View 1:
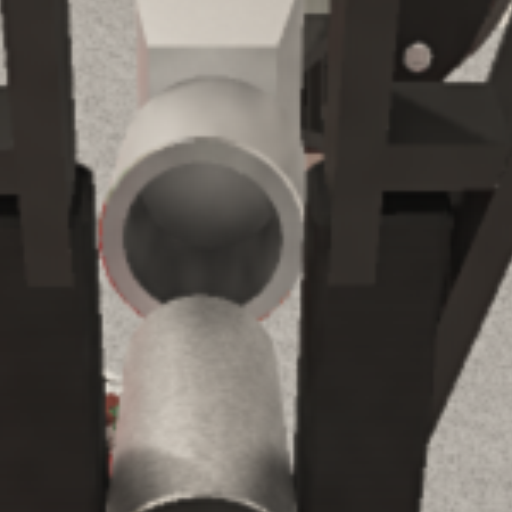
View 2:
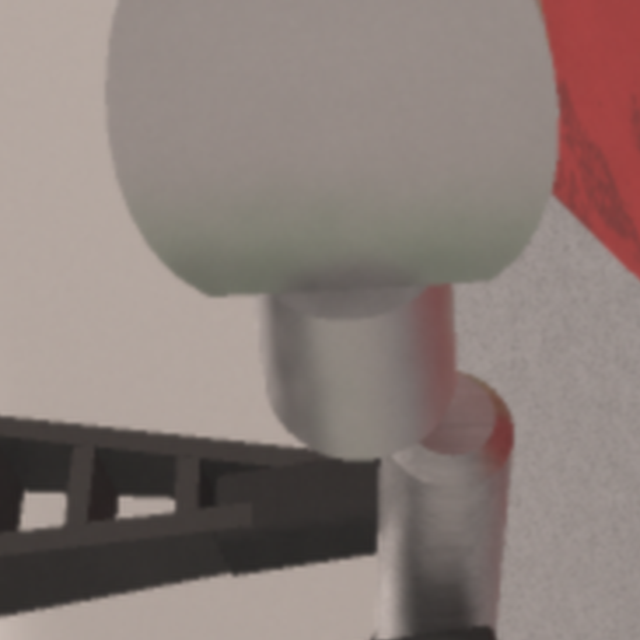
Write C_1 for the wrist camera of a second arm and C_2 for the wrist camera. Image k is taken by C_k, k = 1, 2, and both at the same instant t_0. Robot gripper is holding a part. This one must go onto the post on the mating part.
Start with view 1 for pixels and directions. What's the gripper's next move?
Swing the part's rear end 3° left and 4° farther from the camera, pivoting on its leading end. Move the part 8.8 mm farther from the camera. Then guide it straight on.

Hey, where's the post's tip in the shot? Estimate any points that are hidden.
[200, 361]

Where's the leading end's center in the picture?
[202, 241]

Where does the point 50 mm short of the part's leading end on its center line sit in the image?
[223, 93]

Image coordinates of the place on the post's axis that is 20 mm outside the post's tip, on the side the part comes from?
[200, 291]

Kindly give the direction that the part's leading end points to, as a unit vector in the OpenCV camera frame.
[-0.07, 0.50, -0.86]

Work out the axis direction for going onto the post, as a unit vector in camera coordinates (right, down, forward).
[-0.02, 0.44, -0.90]

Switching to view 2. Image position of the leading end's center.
[360, 370]

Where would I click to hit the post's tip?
[448, 413]

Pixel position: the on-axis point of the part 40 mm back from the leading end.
[332, 76]

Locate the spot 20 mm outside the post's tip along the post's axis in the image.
[456, 273]

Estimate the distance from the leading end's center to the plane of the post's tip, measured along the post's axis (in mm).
6.8 mm

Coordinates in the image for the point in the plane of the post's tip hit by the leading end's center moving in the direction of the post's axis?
[359, 415]

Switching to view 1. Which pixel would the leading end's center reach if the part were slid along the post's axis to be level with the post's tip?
[202, 263]

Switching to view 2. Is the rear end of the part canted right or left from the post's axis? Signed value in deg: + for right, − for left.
-4

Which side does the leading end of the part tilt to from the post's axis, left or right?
right
